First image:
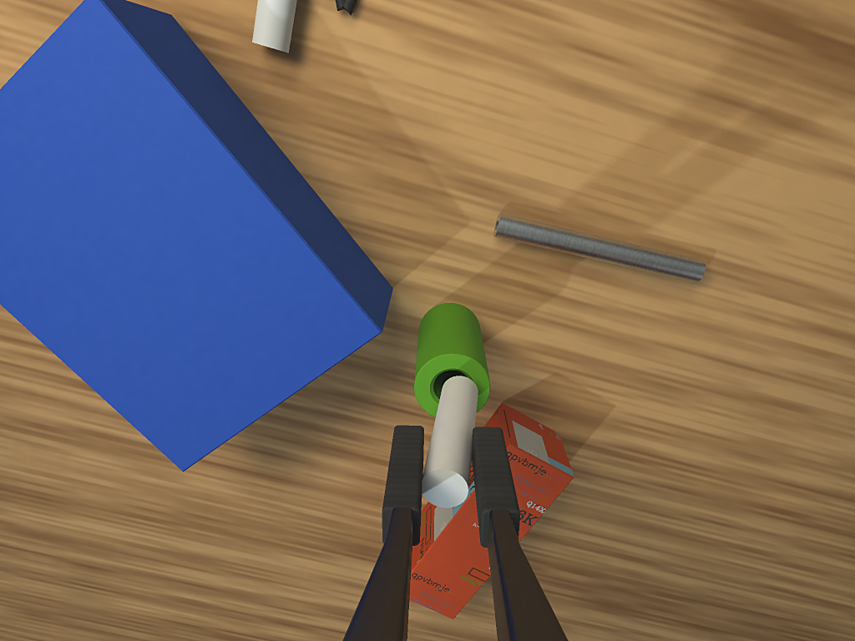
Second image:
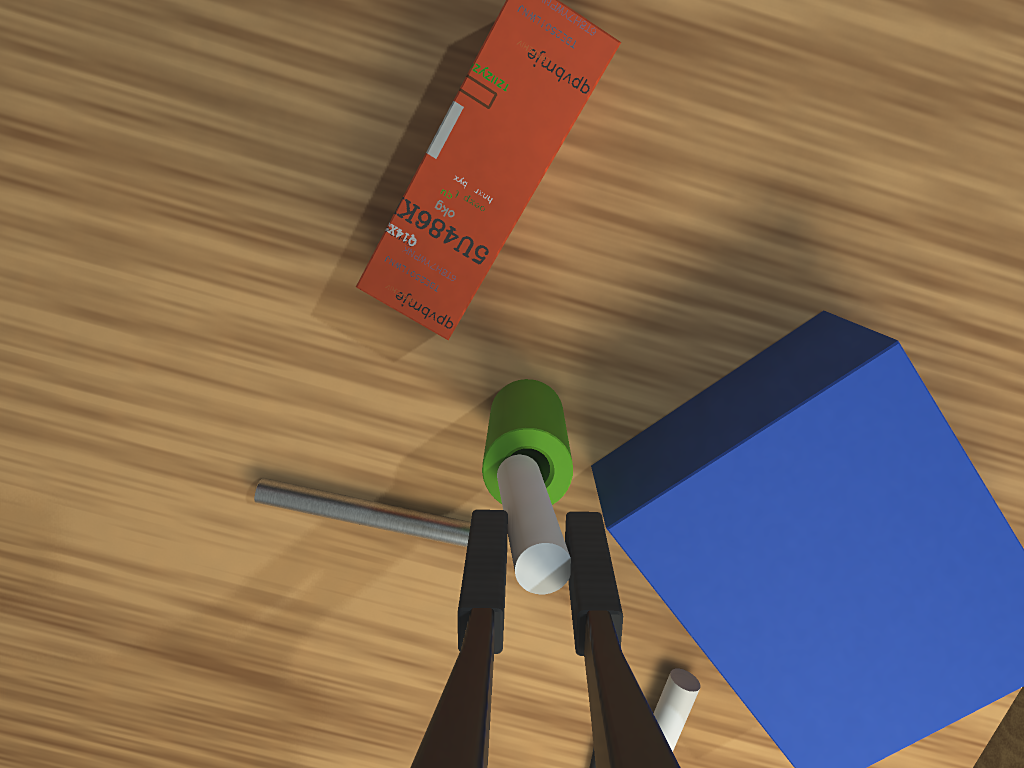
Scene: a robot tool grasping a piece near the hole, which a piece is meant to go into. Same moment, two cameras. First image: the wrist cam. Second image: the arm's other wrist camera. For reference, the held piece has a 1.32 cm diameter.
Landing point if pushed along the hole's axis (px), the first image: (459, 388)
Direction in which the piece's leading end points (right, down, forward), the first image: [0.13, -0.38, 0.91]
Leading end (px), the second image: (518, 474)
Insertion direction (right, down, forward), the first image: [0.02, -0.37, 0.93]
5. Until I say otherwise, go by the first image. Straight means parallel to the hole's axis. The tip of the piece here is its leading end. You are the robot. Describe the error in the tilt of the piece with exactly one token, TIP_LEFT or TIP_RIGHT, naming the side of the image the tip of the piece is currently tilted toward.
TIP_RIGHT
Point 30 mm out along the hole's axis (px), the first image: (454, 434)
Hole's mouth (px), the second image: (527, 471)
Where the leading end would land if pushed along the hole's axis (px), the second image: (518, 471)
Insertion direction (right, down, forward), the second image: [0.02, -0.28, 0.96]
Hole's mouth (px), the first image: (452, 388)
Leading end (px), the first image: (460, 391)
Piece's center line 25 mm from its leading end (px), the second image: (528, 512)
